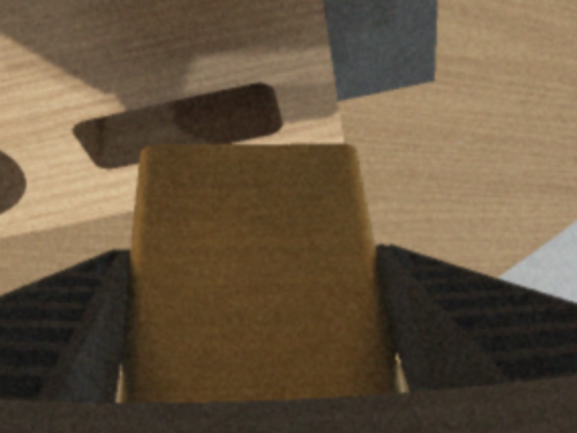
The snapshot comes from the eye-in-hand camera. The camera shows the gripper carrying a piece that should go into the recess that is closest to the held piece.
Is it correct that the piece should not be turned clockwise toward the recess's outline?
Yes
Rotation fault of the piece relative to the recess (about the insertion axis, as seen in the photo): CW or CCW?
CW
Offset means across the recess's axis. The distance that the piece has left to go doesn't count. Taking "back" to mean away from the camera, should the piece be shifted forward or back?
back
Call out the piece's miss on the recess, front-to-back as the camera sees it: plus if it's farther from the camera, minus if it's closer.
-4.8 mm
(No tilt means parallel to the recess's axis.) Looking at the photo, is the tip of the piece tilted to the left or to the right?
To the right.
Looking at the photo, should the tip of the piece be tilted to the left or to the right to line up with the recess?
To the left.
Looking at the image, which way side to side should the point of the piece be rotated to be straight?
Left
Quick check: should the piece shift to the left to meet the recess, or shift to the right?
It should shift to the left.
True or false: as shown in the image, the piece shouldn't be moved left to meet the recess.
False
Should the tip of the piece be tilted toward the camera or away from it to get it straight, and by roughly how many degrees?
Toward the camera, 17°
